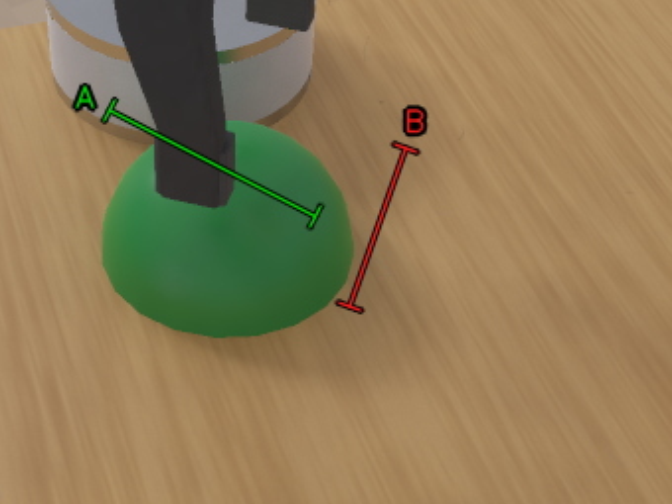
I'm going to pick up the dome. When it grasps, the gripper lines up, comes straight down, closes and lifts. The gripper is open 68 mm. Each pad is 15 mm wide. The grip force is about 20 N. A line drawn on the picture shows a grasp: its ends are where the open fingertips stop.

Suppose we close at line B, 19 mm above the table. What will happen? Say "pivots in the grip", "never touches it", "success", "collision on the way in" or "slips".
never touches it
